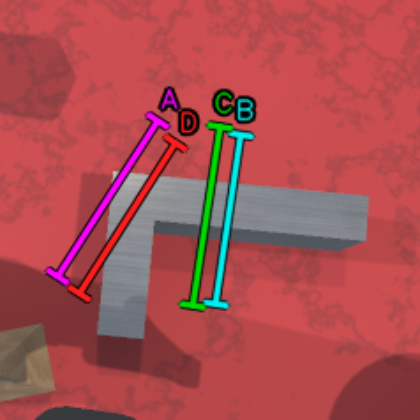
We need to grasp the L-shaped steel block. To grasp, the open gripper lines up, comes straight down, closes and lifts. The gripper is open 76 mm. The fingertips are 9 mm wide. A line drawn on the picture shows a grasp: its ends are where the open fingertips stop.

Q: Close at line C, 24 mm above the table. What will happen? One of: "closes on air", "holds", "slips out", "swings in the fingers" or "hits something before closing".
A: holds
